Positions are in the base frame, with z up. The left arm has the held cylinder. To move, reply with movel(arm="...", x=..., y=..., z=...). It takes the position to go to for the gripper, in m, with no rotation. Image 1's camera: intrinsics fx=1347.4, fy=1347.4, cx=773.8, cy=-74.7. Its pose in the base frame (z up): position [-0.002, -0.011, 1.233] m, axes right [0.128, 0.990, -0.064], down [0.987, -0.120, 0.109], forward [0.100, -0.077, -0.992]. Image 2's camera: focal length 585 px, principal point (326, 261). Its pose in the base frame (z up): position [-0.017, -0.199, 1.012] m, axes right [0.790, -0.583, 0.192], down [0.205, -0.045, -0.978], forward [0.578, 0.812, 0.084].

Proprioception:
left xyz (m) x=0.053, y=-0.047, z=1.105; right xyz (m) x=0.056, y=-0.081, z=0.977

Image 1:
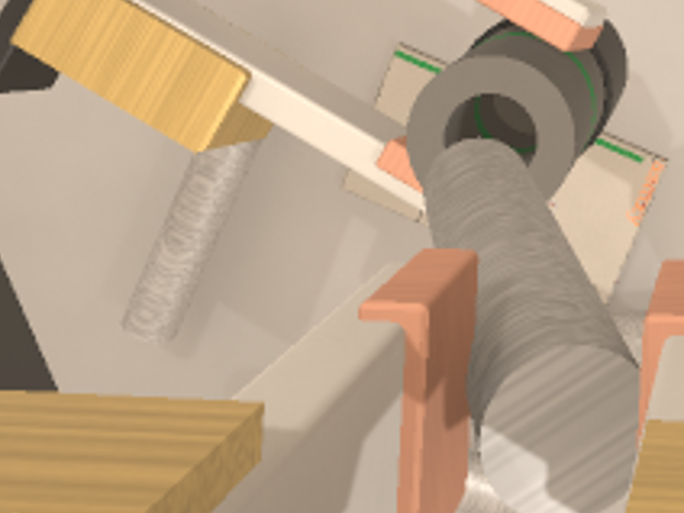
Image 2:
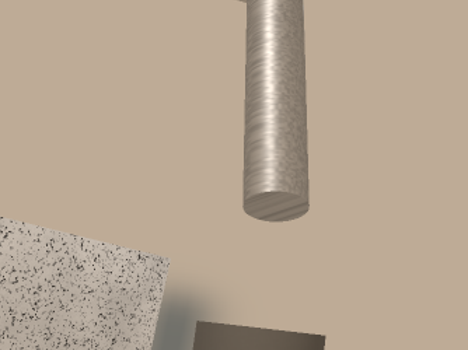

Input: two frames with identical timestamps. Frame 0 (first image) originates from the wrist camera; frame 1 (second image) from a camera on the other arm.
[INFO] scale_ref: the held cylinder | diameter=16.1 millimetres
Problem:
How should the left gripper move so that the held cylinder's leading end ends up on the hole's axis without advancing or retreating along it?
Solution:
movel(arm="left", x=0.051, y=-0.051, z=1.105)
